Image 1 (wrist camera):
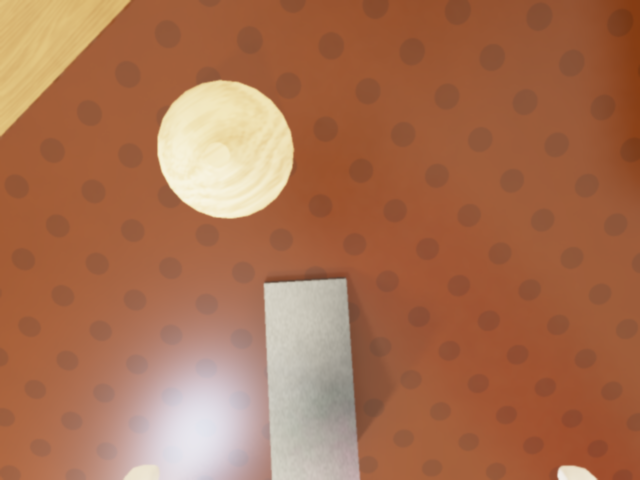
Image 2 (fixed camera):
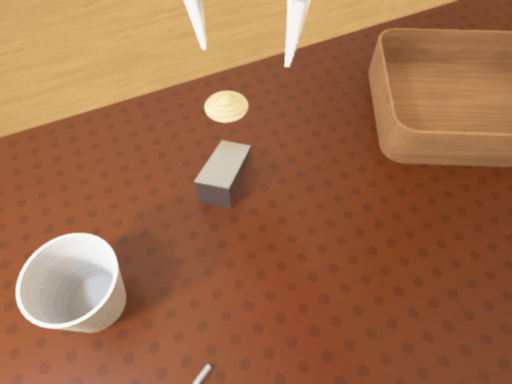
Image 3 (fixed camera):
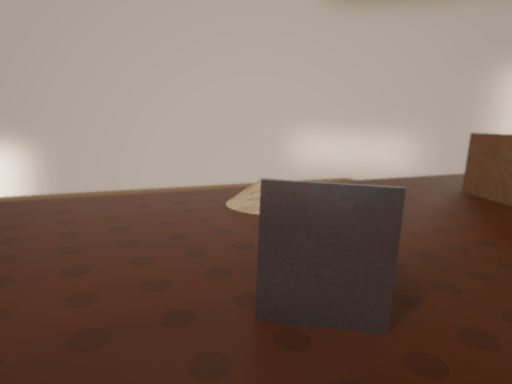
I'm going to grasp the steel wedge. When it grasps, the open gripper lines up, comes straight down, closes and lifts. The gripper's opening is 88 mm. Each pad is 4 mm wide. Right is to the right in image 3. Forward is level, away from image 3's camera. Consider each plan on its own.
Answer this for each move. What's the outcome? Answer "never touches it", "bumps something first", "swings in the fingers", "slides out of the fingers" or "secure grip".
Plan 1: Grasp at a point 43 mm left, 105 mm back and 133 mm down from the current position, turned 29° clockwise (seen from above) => slides out of the fingers
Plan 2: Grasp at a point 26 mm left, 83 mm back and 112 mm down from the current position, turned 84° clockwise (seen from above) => slides out of the fingers
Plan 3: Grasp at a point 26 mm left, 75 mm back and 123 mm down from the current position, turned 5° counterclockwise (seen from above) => secure grip
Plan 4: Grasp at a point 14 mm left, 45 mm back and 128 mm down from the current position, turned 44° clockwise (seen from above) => slides out of the fingers
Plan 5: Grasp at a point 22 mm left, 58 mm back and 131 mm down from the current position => secure grip
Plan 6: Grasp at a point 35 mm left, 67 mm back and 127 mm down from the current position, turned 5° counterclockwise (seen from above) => secure grip
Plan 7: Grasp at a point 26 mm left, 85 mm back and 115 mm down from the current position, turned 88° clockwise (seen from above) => slides out of the fingers
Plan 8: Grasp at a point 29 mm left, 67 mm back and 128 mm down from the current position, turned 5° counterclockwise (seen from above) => secure grip
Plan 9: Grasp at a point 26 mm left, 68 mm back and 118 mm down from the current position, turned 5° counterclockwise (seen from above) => secure grip
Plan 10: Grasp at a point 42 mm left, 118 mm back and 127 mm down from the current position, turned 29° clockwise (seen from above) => never touches it
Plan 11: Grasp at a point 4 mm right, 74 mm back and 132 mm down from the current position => bumps something first
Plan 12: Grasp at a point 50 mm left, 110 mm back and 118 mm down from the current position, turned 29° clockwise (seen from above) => never touches it
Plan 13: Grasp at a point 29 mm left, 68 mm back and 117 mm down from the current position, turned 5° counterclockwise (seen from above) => secure grip
